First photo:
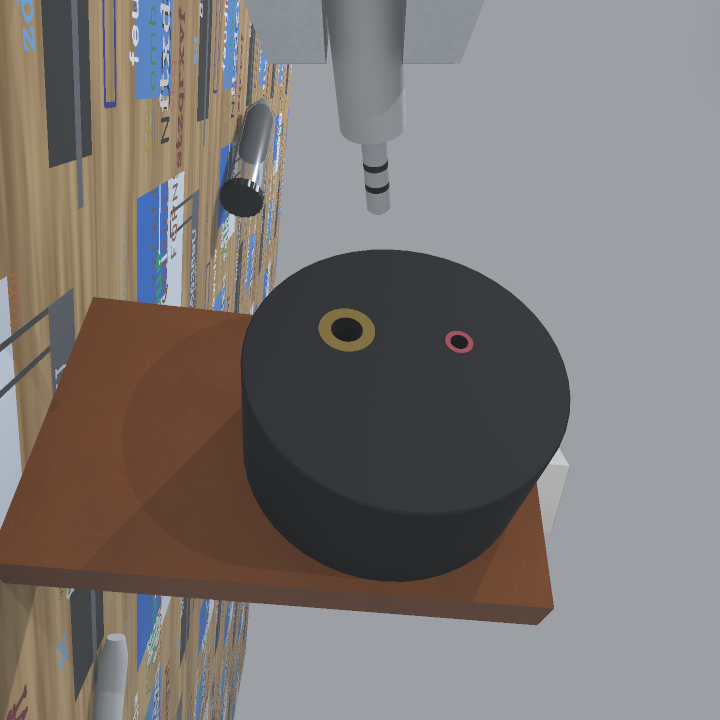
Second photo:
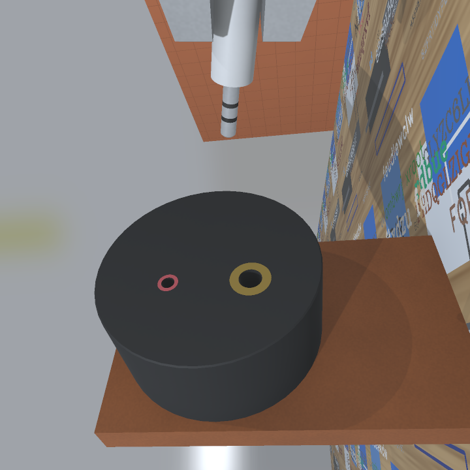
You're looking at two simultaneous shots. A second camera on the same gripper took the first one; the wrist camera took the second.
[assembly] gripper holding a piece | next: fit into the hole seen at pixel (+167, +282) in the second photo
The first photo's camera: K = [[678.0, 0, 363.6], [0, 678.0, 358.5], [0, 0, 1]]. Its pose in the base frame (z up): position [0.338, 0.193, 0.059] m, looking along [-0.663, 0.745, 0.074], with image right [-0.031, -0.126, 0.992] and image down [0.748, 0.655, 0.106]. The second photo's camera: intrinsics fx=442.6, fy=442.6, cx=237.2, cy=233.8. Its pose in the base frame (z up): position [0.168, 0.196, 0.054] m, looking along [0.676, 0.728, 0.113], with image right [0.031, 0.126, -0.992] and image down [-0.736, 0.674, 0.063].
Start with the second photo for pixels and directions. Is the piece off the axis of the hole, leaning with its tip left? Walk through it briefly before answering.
Tip at x=228, y=134
20 mm back along its center line: x=234, y=48
If it were straight, that would be at x=214, y=48
The difference has a component of 18.9 px right
At about 4.96 px/mm, that's 18.9 / 4.96 = 3.8 mm
Its tail end leans asin(3.8 / 20) = 11° that way, so its tip points left
So: yes
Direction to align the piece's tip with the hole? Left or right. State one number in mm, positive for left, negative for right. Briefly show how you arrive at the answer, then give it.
Tip at x=228, y=134, hole at x=167, y=282
Gap along the axis ≈ 39.6 mm
Pushed straight in, it lands at x=246, y=251
Its miss has a component of 84.4 px right
Scale that way ≈ 3.48 px/mm
Offset = 84.4 / 3.48 = 24.3 mm
So: 24.3
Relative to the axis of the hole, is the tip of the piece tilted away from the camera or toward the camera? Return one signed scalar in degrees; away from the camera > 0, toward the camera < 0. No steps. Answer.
4
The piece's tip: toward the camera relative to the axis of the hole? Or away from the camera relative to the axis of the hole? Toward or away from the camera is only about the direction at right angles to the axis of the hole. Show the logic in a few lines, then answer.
The second photo: tip at x=228, y=134, hole at x=167, y=282
The first photo: tip at x=378, y=209, hole at x=459, y=341
Let g be the gap along the axis, d the offset away from the second photo's camera, and s the offset to the right in the second photo
s ≈ 24.2 mm
In the second photo it looks 27.0 mm out along the axis: 0.67 g + 0.73 d - 0.1 s = 27.0
In the first photo it looks 14.7 mm out along the axis: 0.68 g - 0.61 d - 0.41 s = 14.7
Solving: g = 39.7 mm, d = 3.9 mm
So: away
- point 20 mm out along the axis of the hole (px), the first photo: x=484, y=272
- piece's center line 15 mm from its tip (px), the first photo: x=372, y=119
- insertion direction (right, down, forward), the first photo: [-0.12, 0.62, 0.77]
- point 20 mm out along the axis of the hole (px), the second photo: x=149, y=232
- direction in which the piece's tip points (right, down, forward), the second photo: [-0.08, 0.70, 0.71]
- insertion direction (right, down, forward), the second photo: [0.12, 0.71, 0.70]
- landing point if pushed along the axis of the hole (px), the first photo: x=350, y=370
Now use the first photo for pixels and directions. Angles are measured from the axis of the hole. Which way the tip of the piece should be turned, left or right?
It should be turned to the left.
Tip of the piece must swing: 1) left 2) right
1
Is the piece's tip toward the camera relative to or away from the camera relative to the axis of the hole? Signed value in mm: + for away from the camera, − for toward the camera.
-14.8
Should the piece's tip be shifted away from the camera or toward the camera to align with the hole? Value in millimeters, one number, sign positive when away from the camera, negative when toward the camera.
14.8
